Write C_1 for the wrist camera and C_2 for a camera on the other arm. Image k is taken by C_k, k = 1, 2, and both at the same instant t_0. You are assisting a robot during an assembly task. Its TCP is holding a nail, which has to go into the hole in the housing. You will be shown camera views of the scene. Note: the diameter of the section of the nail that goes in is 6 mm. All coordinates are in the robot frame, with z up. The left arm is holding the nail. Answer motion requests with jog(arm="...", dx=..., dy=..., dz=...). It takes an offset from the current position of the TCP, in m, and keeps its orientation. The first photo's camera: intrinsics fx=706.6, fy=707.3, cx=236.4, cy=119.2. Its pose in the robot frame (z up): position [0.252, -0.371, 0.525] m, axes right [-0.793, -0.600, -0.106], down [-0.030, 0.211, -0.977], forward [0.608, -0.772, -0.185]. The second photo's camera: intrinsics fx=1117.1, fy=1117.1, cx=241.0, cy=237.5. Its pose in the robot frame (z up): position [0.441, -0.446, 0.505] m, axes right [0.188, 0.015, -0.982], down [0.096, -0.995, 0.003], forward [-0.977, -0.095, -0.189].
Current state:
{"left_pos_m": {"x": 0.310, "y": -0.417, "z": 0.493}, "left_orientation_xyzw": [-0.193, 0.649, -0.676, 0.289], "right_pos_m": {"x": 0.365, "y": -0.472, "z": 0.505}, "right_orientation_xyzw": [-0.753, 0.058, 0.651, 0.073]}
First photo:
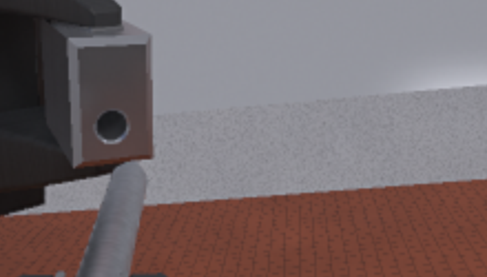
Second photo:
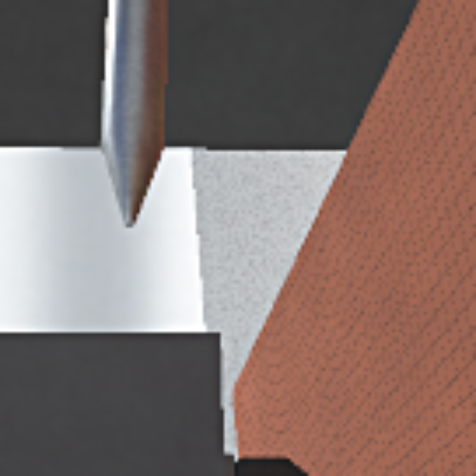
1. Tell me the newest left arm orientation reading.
[-0.193, 0.649, -0.676, 0.289]
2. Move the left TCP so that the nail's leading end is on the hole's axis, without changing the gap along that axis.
jog(arm="left", dx=-0.001, dy=-0.001, dz=0.001)
